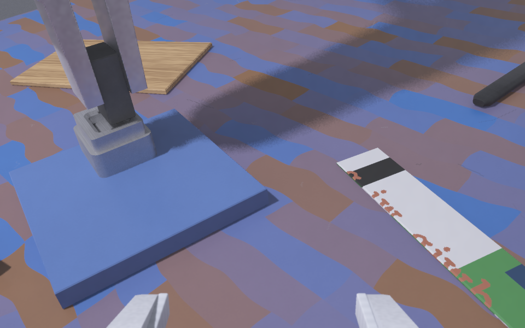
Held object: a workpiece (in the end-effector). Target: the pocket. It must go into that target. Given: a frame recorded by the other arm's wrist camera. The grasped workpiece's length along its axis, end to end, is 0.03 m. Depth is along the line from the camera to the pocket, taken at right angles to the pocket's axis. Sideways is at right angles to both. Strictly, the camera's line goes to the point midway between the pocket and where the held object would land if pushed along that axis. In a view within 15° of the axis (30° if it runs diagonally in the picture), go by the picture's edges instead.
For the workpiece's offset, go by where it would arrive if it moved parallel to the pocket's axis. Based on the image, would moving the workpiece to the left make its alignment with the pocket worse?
No

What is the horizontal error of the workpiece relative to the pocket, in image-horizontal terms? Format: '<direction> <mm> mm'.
right 4.7 mm

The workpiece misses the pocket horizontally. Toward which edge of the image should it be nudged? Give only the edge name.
left
